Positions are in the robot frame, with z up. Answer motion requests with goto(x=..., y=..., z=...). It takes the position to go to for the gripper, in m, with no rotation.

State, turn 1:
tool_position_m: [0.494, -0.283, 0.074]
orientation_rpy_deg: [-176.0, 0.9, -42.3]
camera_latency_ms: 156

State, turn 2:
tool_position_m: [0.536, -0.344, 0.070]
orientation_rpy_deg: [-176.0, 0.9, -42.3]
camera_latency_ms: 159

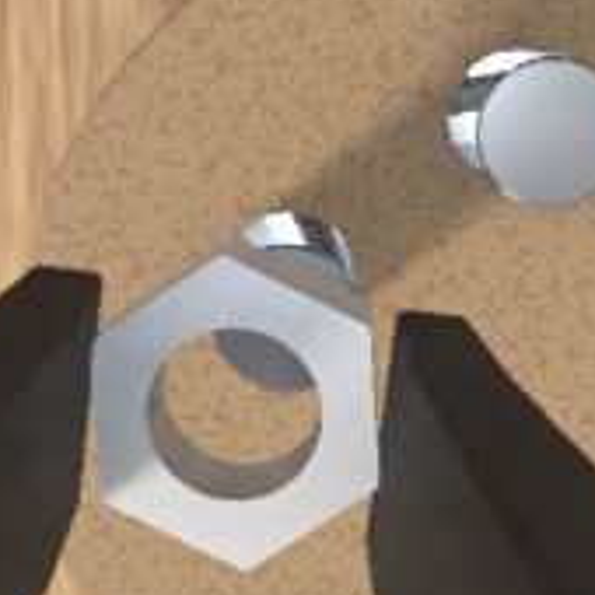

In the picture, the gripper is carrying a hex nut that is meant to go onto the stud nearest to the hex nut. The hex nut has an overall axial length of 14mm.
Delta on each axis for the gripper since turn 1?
[0.042, -0.061, -0.004]

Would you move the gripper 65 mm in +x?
goto(x=0.601, y=-0.344, z=0.070)
